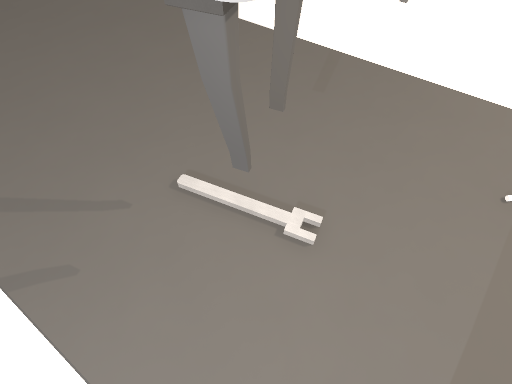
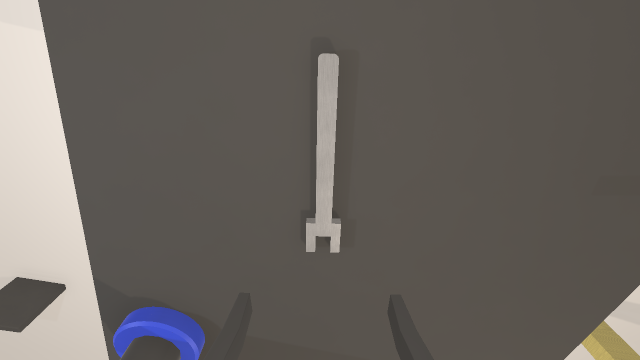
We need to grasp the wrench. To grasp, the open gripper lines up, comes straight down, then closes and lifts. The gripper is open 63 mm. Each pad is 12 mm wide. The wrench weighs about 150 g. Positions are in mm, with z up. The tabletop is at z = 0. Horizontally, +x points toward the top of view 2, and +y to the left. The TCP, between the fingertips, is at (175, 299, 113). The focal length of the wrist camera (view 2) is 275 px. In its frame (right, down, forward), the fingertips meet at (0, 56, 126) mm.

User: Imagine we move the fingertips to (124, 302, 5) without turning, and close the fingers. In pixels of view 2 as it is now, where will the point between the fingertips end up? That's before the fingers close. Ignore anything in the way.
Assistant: (318, 240)

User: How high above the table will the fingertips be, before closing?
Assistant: 5 mm

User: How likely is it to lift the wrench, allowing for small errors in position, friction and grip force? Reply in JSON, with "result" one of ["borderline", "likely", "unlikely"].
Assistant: {"result": "likely"}
